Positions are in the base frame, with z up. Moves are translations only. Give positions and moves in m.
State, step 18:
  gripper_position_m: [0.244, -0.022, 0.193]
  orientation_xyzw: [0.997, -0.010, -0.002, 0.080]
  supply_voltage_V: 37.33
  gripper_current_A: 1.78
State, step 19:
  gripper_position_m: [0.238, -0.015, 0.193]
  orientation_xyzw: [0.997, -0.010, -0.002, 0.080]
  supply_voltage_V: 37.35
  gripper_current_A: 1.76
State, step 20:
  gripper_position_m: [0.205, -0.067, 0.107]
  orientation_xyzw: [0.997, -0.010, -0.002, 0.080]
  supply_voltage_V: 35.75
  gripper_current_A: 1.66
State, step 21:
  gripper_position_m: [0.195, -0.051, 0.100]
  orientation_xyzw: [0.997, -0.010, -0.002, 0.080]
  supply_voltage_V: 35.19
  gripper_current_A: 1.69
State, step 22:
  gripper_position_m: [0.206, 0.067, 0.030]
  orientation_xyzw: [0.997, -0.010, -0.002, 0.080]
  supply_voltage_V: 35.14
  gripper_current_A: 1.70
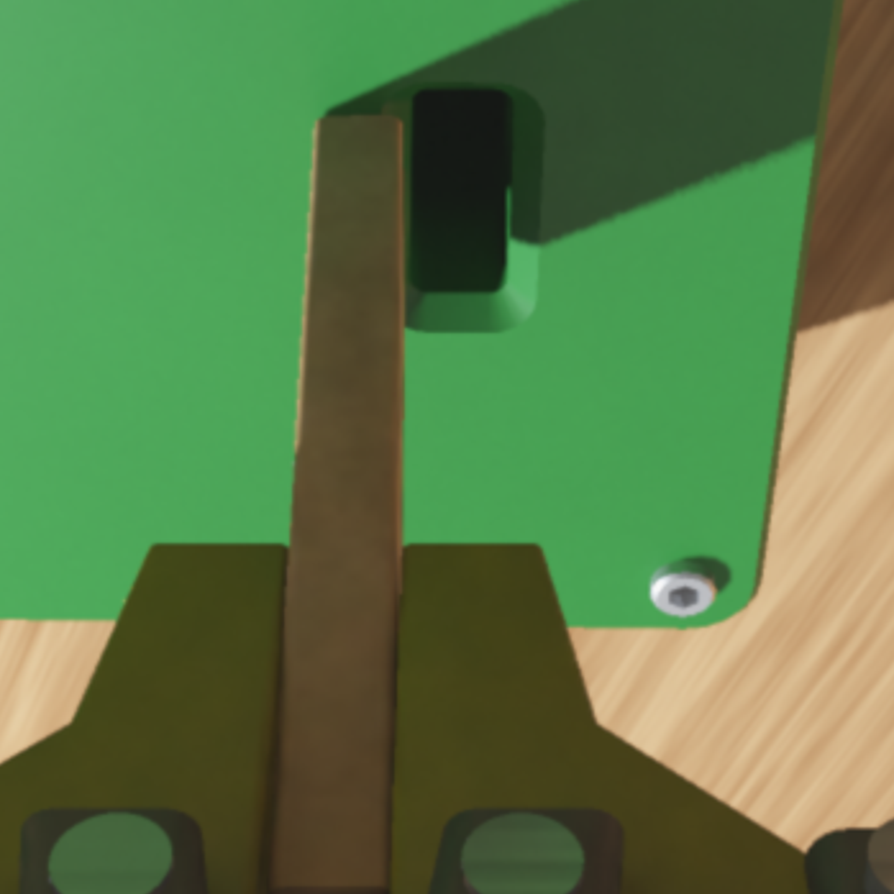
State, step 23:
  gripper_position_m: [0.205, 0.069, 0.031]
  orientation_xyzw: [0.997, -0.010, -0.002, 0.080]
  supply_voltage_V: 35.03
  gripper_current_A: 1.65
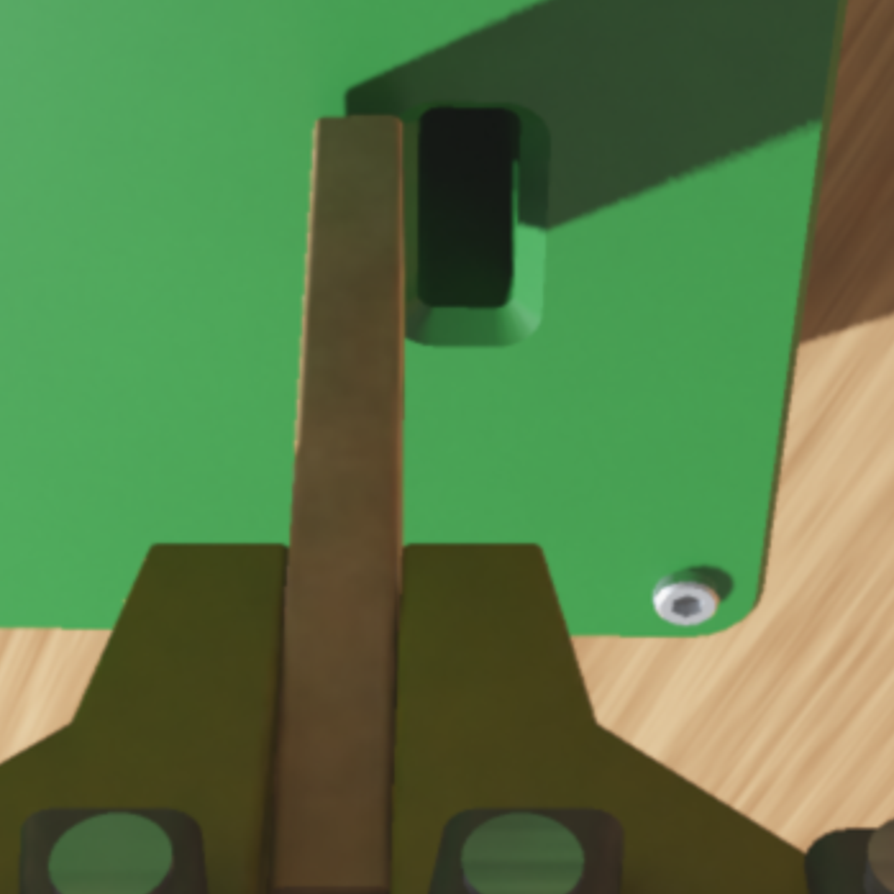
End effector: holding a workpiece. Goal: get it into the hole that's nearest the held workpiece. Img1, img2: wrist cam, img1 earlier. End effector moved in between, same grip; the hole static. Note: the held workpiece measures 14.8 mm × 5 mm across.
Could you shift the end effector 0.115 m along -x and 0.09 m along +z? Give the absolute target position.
[0.090, 0.069, 0.121]
